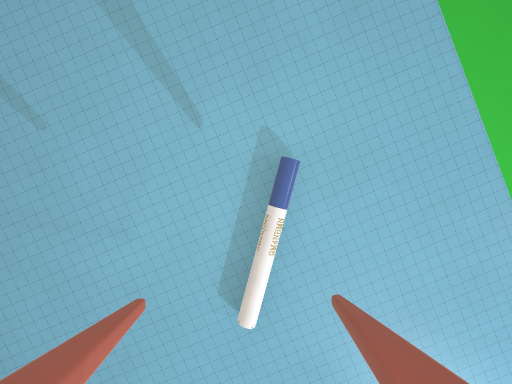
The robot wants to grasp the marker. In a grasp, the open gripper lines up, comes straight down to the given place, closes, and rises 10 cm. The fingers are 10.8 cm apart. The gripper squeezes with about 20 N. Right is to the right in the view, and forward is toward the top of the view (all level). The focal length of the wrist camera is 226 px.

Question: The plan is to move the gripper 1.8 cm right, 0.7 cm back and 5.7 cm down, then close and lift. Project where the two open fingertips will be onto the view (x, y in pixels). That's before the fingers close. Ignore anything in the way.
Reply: (200, 275) and (330, 273)

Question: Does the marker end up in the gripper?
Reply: Yes.

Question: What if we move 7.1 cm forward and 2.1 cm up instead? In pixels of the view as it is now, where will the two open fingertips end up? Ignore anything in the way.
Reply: (120, 180) and (349, 176)

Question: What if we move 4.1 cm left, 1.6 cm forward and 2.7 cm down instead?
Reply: (105, 260) and (260, 258)
